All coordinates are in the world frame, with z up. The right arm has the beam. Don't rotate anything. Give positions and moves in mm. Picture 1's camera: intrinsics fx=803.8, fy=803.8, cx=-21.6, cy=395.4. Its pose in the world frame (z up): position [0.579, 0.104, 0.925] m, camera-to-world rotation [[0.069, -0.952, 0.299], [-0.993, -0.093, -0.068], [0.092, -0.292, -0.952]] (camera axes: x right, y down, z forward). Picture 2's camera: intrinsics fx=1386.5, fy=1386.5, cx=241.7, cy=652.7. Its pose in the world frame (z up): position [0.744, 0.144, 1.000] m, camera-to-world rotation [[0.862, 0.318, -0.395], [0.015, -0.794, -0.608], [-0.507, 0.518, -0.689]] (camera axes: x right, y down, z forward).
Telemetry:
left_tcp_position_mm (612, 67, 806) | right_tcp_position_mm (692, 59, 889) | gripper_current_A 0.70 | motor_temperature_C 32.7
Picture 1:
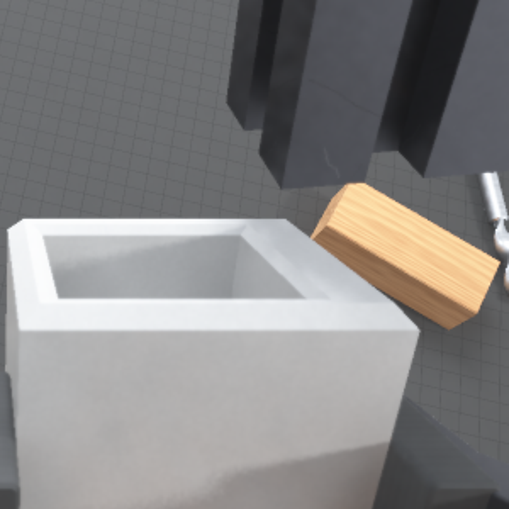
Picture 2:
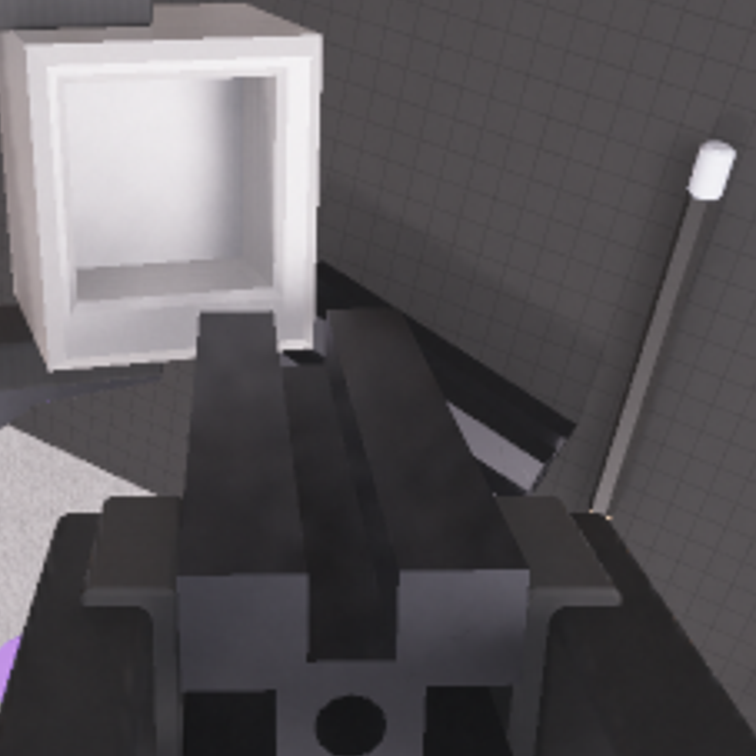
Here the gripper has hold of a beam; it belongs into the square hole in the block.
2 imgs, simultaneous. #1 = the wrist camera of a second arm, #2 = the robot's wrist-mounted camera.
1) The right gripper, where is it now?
(692, 59, 889)
